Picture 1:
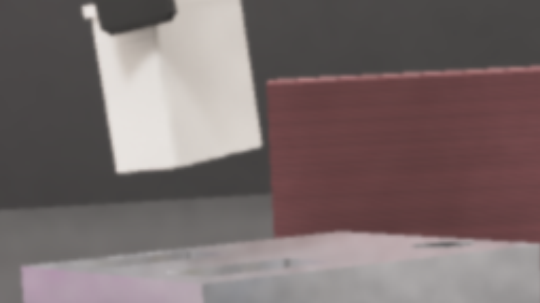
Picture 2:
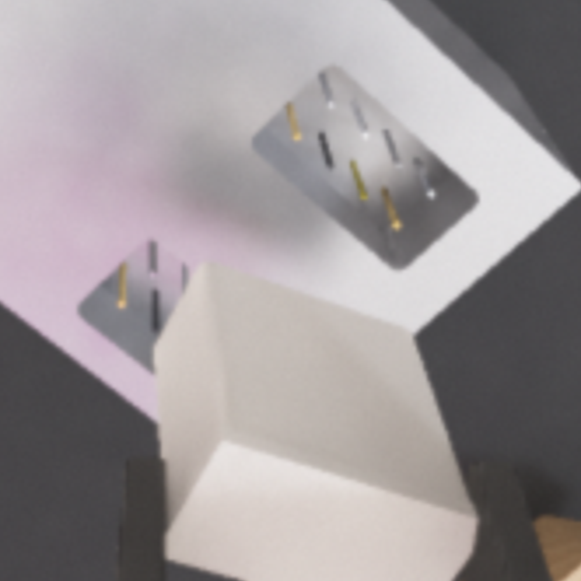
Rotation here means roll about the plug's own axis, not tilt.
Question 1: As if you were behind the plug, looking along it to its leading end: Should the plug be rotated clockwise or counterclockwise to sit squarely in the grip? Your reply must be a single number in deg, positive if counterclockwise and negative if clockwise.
23
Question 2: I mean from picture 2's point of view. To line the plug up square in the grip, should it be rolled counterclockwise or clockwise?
Counterclockwise
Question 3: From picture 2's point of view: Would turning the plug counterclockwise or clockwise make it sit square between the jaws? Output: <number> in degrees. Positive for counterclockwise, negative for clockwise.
23
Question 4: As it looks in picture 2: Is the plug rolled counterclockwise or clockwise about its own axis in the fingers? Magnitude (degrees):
Clockwise, 23°
